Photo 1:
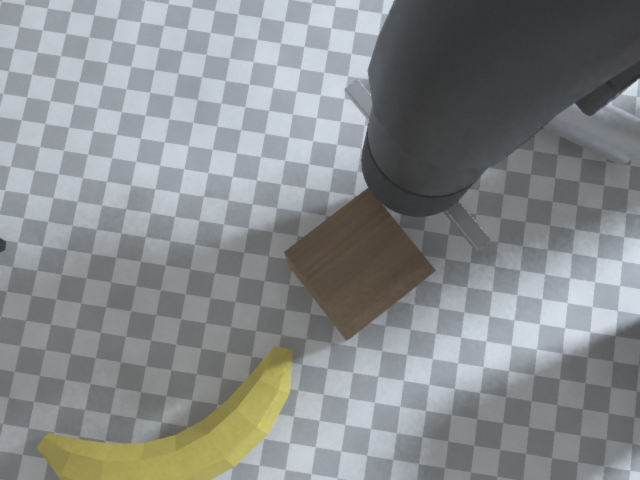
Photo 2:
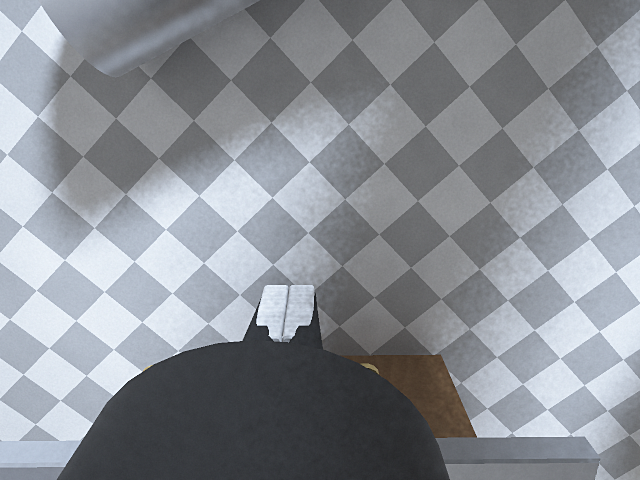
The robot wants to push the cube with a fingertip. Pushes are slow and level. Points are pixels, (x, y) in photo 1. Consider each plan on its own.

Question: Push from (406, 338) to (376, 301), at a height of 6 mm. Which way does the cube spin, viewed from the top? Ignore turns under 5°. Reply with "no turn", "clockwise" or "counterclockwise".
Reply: no turn

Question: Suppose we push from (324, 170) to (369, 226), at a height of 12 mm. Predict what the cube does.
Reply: It slides, and turns clockwise by about 20° (seen from above).

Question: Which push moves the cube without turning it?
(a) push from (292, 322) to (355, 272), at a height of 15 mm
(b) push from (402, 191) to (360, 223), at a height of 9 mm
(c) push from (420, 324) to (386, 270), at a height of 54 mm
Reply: (a)

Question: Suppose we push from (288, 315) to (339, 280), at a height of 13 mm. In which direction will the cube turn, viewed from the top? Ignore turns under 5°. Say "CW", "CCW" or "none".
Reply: none

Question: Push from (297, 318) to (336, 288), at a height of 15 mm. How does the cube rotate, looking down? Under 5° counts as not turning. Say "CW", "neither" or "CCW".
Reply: neither

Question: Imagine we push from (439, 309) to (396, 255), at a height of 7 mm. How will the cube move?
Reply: It slides, and turns counterclockwise by about 30° (seen from above).

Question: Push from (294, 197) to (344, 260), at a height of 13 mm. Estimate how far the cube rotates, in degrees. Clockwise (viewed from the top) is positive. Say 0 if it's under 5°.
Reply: 0

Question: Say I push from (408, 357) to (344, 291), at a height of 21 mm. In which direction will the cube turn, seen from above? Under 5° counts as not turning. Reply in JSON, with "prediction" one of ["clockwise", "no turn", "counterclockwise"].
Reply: {"prediction": "clockwise"}

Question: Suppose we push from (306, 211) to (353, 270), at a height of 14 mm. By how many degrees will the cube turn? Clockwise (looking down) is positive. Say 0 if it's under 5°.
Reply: 0

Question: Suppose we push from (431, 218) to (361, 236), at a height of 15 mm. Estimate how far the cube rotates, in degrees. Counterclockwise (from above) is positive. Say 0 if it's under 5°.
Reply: 13

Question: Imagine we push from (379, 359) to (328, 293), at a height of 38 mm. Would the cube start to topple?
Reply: No

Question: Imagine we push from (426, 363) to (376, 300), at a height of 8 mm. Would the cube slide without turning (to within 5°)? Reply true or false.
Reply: true

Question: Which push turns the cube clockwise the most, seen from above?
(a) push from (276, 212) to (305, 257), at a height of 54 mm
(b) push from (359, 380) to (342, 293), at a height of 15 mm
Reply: (b)
